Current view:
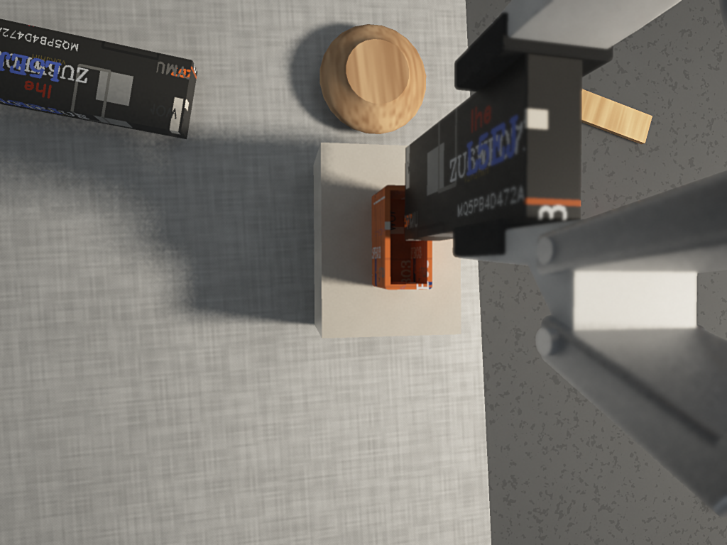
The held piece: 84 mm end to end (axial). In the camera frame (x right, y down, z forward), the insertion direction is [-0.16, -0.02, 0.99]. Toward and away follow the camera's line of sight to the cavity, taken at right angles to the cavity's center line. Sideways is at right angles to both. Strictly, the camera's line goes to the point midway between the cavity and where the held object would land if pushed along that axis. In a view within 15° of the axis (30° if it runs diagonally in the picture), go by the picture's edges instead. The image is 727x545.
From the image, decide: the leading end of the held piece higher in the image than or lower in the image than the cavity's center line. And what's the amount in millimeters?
13.4 mm higher
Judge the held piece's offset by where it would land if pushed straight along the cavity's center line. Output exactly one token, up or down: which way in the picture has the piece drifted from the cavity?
up
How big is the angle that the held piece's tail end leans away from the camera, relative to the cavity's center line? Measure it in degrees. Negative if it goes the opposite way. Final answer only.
+2.9
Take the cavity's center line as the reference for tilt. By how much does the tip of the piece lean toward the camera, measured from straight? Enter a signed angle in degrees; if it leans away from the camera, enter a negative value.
2.9°
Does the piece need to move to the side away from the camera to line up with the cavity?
No
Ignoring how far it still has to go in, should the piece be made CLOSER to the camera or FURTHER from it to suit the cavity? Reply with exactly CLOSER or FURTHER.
CLOSER
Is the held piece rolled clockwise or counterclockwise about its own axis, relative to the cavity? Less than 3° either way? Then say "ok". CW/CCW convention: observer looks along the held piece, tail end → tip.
ok
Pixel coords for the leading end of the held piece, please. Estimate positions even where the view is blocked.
(421, 195)
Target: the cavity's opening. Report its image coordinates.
(408, 237)
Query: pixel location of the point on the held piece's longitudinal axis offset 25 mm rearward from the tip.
(446, 184)
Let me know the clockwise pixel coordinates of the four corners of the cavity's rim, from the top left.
(389, 190), (427, 190), (427, 284), (390, 284)
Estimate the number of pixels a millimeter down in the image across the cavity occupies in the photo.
2.6
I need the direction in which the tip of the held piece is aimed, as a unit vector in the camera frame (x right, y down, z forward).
[-0.22, -0.01, 0.98]
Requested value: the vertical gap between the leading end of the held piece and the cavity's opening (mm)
2.1
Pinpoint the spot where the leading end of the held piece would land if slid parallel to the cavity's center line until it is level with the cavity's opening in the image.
(420, 195)
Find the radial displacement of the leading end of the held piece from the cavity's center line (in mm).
16.4
